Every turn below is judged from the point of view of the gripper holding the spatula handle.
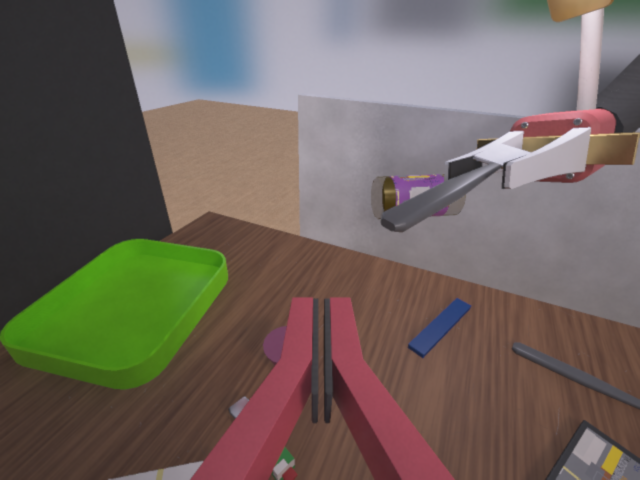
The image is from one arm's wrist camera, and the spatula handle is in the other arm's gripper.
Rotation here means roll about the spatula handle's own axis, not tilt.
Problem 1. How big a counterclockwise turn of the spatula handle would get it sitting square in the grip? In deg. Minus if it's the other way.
-19
